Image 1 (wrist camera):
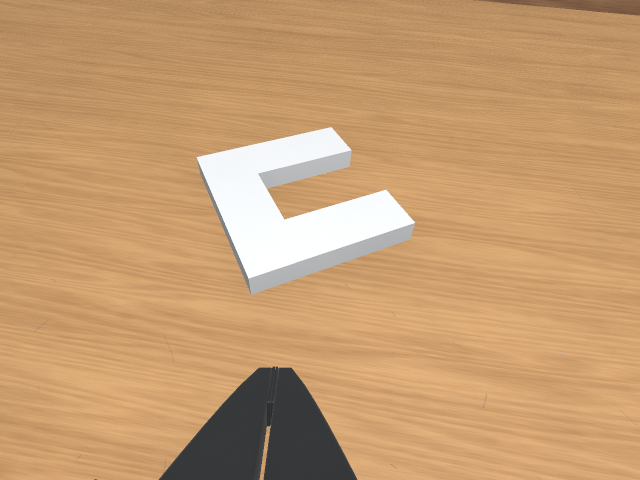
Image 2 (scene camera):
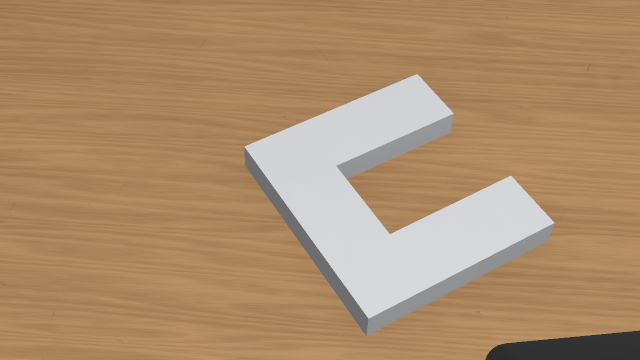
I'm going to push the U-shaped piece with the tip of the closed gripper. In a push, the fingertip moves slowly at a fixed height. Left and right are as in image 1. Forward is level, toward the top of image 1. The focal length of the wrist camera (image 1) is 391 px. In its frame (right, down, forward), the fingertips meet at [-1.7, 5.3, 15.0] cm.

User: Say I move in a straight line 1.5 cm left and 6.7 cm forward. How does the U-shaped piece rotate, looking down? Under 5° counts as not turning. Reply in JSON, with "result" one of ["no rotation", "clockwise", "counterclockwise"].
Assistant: {"result": "clockwise"}

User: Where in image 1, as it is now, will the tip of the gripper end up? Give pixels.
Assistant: [254, 245]

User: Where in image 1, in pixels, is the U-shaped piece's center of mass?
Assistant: [288, 198]

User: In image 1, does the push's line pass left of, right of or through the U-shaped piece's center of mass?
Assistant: Left of it

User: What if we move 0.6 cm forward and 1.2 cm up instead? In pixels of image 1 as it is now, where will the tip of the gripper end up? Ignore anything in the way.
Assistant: [275, 347]

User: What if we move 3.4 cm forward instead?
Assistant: [281, 301]
